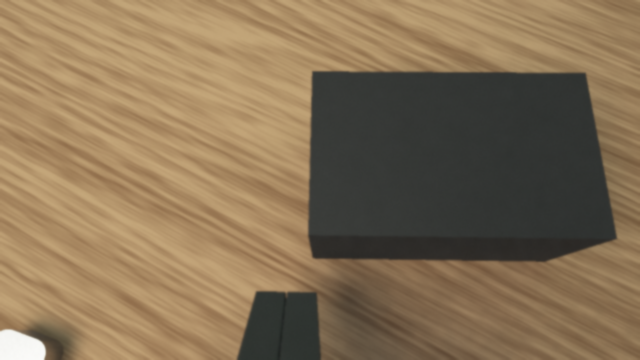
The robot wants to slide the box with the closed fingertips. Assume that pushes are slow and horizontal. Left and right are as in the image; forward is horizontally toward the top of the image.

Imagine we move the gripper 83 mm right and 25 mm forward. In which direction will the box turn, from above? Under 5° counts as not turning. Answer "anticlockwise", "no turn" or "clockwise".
anticlockwise
